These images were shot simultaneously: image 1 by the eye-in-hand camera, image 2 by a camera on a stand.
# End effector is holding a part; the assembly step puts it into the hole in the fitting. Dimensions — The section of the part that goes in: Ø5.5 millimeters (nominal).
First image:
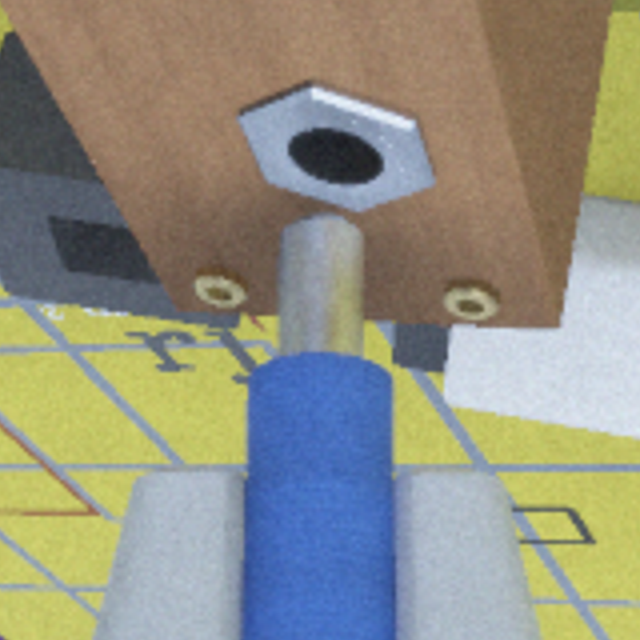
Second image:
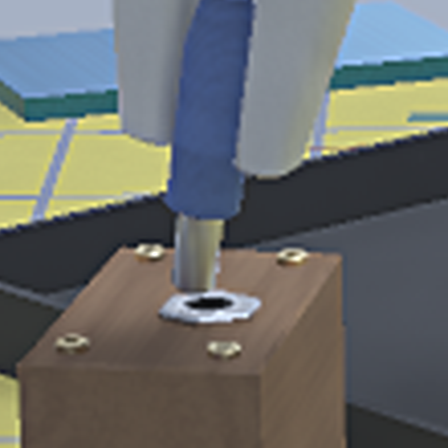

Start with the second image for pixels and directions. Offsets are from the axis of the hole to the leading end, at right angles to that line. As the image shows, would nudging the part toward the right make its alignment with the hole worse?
No
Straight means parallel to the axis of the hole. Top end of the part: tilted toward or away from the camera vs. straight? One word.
toward
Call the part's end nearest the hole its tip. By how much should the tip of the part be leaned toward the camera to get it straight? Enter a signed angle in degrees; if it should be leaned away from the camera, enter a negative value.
7°
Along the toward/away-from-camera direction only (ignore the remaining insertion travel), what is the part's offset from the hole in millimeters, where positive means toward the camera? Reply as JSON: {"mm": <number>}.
{"mm": 3.4}
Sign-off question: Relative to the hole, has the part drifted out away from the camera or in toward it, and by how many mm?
In toward the camera, 3.4 mm
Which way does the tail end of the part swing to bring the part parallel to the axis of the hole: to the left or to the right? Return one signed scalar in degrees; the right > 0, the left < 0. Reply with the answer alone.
-8
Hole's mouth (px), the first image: (335, 156)
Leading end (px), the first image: (322, 228)
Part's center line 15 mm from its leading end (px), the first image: (320, 442)
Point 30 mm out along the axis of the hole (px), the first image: (235, 593)
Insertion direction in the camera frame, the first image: [0.17, -0.88, 0.44]
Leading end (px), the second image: (192, 289)
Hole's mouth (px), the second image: (209, 304)
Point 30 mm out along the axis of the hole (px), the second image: (202, 63)
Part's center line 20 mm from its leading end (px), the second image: (211, 135)
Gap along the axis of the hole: 0.30 cm
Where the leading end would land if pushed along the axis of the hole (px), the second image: (192, 312)
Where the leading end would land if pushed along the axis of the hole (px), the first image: (330, 190)
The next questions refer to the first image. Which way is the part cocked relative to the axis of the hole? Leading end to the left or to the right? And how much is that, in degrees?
11 degrees left
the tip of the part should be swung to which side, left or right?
right
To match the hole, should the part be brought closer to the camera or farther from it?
Closer
